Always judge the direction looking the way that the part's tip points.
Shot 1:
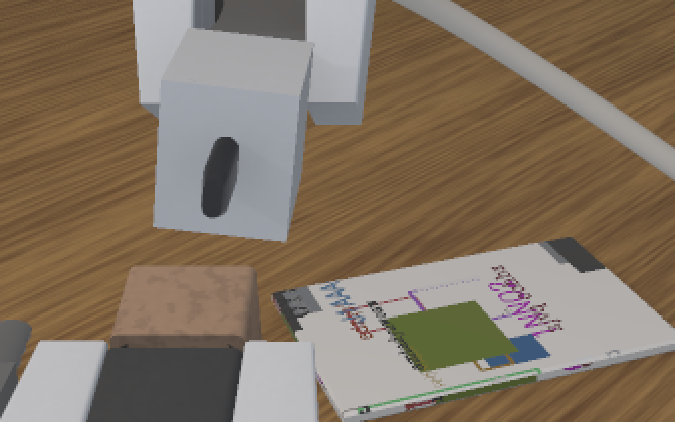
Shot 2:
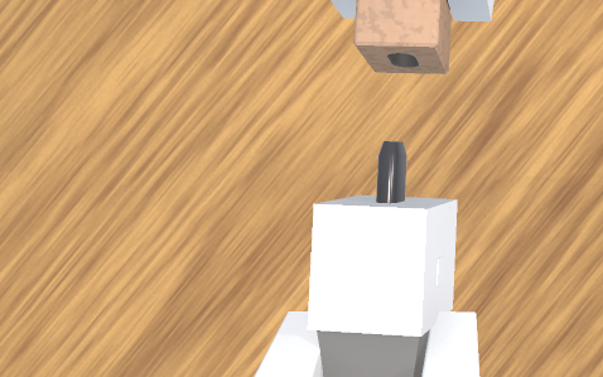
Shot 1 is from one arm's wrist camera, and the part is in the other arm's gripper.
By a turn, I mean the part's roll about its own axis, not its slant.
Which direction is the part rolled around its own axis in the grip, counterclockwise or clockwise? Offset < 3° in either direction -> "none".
Counterclockwise

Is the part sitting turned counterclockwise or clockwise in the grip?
Counterclockwise
